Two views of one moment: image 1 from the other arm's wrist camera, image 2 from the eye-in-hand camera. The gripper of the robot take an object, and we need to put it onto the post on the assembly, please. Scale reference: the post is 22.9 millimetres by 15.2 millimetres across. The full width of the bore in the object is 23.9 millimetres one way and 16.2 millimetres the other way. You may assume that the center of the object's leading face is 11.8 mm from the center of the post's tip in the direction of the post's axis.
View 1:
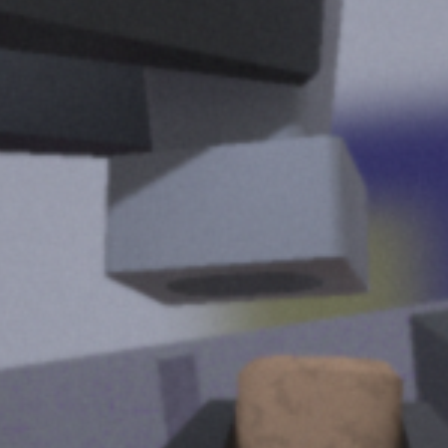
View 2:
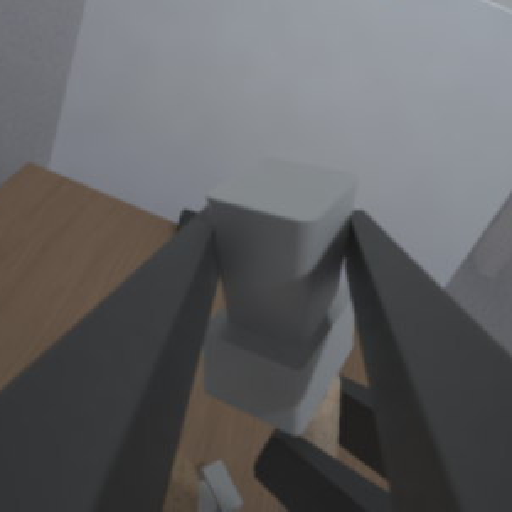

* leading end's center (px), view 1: (244, 285)
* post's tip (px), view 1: (320, 362)
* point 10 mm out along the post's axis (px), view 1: (322, 292)
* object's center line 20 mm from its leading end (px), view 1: (243, 157)
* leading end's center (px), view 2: (282, 367)
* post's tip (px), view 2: (310, 382)
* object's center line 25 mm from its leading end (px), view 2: (283, 281)
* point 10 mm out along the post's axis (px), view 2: (311, 350)
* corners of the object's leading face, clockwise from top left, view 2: (269, 314), (354, 345), (299, 439), (200, 392)
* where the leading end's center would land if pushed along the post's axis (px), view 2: (281, 407)
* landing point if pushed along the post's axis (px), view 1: (240, 364)
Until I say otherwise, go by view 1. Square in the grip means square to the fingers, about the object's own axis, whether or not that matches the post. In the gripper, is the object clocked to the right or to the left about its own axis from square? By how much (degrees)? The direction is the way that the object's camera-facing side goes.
27 degrees left
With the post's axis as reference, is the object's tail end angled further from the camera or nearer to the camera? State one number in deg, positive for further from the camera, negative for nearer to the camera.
-1
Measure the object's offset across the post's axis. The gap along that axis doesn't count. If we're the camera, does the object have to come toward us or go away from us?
toward us
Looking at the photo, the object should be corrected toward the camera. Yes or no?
Yes
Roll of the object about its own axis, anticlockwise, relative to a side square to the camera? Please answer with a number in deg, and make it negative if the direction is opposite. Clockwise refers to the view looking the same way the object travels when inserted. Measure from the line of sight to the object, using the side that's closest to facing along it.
-15
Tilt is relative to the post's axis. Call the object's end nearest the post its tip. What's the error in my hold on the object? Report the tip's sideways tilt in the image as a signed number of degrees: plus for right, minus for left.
3°
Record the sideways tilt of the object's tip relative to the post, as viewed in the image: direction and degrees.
Right, 3°
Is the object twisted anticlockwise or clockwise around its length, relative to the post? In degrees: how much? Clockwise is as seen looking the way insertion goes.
9 degrees clockwise
